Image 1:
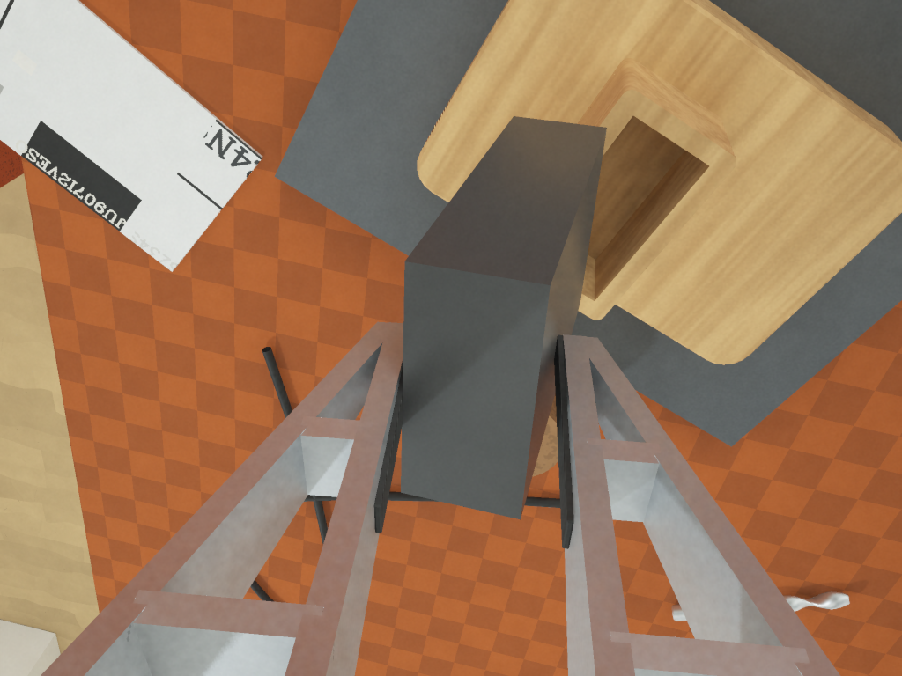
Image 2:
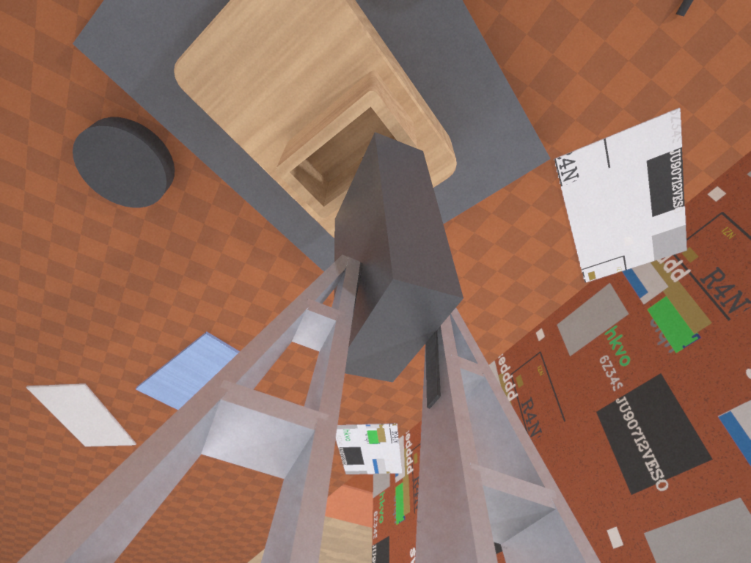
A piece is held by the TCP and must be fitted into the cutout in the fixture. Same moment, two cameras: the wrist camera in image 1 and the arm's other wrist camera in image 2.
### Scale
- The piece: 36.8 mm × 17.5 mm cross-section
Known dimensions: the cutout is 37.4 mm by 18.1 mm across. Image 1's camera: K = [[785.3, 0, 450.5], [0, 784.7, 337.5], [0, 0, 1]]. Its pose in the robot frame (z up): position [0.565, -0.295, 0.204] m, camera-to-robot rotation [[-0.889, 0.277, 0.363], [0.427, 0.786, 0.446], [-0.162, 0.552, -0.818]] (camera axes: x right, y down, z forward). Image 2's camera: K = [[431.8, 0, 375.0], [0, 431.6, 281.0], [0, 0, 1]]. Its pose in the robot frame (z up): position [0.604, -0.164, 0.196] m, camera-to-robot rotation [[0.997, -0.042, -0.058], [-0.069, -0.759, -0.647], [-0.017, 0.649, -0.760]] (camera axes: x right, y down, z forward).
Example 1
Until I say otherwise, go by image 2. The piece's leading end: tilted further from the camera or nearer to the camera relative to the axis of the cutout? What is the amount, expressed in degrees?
4° nearer
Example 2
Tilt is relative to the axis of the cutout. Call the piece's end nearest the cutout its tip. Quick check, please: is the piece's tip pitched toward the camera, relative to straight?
Yes
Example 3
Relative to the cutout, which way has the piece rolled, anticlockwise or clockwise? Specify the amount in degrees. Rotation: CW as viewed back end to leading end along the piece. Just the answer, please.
28° anticlockwise
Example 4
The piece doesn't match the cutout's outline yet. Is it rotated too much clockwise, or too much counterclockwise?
It's rotated too much counterclockwise.
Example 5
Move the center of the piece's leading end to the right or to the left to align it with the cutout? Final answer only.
Left
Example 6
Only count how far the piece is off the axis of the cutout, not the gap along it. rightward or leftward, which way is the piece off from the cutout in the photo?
rightward
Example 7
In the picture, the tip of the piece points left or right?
left
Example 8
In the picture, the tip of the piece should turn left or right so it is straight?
right
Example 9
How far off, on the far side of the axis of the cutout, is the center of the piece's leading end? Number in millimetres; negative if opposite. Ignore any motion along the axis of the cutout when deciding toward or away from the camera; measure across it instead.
6
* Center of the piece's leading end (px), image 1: [548, 214]
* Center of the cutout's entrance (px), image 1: [612, 215]
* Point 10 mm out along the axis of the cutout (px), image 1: [612, 237]
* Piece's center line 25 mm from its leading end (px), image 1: [525, 267]
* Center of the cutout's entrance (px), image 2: [345, 160]
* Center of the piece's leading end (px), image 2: [376, 187]
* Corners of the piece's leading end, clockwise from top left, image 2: [374, 131], [423, 150], [377, 232], [334, 219]
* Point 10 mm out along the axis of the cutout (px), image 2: [343, 173]
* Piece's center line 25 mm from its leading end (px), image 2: [381, 232]
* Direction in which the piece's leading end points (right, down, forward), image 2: [-0.06, -0.71, 0.70]
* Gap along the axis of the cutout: 6 mm
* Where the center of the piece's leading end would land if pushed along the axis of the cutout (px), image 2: [376, 178]
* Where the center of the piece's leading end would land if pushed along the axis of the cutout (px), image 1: [550, 201]
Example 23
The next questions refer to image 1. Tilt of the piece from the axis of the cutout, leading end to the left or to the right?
Right
